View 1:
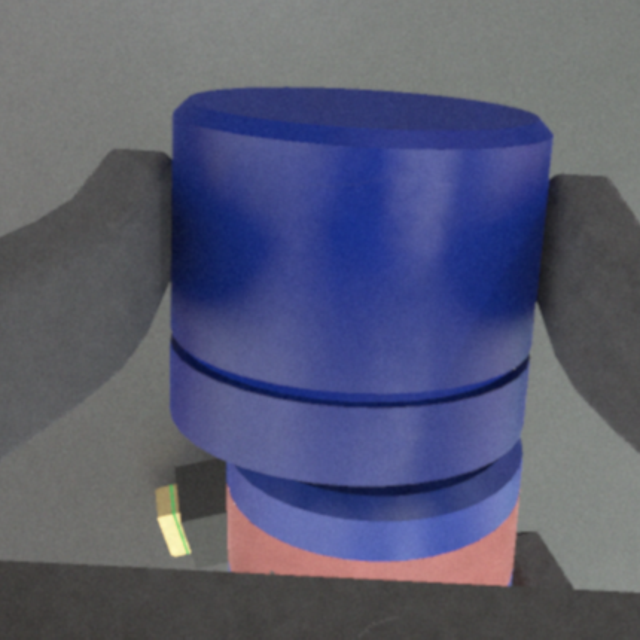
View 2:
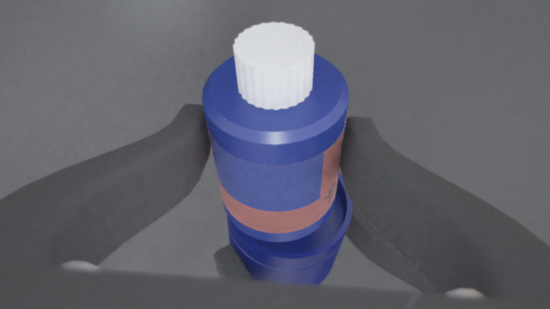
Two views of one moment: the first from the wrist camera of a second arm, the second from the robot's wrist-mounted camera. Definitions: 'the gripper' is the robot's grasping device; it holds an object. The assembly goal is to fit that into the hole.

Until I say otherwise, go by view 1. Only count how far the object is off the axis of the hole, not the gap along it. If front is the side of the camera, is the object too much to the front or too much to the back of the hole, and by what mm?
Too much to the back, 1.5 mm.
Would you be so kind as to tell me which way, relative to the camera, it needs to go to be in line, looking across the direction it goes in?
Toward the camera
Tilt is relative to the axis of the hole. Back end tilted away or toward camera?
away
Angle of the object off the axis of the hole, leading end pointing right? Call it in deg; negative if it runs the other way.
-1
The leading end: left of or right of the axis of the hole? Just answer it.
Right
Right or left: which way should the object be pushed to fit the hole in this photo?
It should be pushed to the left.
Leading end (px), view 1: [375, 422]
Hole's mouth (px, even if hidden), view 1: [347, 404]
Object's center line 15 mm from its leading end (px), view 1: [371, 522]
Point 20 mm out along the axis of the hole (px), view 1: [339, 546]
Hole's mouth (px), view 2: [289, 198]
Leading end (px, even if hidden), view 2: [278, 195]
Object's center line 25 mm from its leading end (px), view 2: [277, 146]
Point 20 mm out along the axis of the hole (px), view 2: [294, 165]
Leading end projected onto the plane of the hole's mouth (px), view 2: [278, 200]
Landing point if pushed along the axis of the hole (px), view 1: [376, 401]
